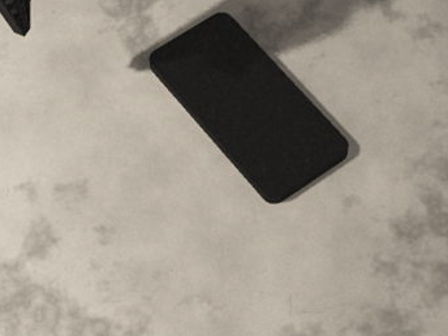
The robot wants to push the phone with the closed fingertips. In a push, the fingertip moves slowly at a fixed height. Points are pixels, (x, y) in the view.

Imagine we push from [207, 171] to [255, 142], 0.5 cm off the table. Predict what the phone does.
It slides, and turns counterclockwise by about 15° (seen from above).
